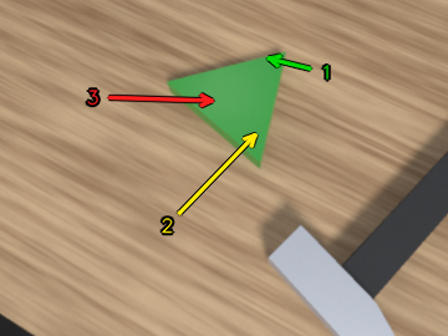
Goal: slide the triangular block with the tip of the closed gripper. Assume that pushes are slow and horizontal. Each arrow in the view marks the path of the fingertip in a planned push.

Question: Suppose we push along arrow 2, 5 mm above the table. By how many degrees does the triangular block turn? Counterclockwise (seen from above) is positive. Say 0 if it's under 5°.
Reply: 25
